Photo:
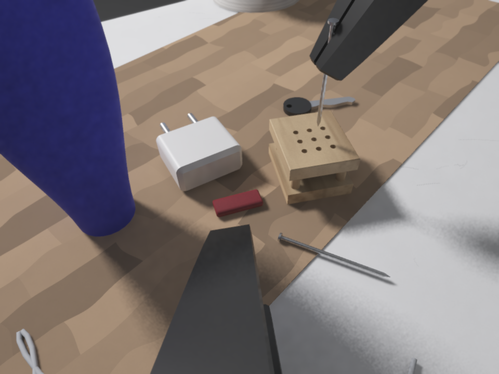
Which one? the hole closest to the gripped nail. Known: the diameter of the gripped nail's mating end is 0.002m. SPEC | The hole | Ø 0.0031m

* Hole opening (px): [314, 139]
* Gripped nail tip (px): [317, 126]
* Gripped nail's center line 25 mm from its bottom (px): [324, 83]
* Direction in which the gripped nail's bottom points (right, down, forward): [0.02, 0.67, 0.74]
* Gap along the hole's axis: 8 mm
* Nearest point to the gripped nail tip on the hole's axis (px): [315, 127]
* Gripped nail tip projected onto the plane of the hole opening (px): [316, 138]
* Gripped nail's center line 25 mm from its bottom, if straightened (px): [324, 83]
